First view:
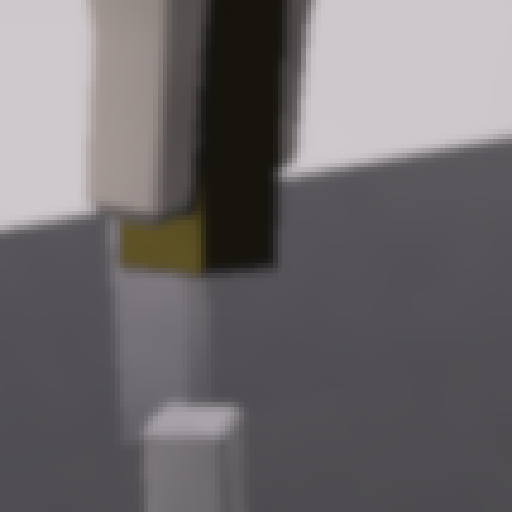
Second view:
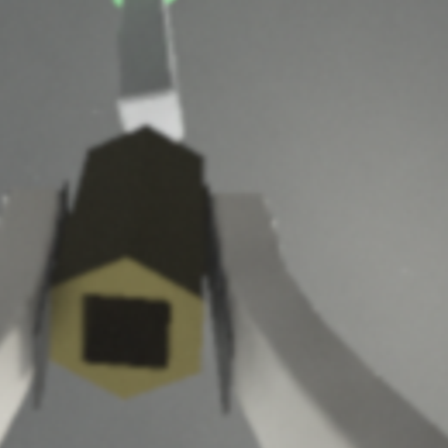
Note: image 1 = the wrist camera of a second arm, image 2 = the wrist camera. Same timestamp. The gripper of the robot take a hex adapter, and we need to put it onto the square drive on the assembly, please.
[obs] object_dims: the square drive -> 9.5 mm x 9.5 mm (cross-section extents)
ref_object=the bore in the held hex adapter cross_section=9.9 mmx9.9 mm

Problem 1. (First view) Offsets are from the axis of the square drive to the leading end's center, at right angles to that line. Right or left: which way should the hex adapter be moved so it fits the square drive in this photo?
left

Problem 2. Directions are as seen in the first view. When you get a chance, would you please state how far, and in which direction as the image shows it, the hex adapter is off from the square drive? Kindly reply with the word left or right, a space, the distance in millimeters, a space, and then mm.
right 1 mm

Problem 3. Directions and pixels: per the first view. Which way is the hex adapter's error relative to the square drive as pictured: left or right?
Right

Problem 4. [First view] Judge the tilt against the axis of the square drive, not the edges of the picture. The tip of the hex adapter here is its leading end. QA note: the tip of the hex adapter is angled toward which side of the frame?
Left

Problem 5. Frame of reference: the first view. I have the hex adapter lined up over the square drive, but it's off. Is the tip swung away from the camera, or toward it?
Toward the camera.

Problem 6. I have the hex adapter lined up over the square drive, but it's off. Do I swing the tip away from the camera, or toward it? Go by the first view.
Away from the camera.

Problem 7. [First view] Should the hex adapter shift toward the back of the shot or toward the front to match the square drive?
Toward the front

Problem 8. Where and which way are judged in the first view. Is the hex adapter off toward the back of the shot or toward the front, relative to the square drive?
Toward the back

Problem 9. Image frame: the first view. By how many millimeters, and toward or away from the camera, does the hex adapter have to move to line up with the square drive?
1 mm toward the camera.
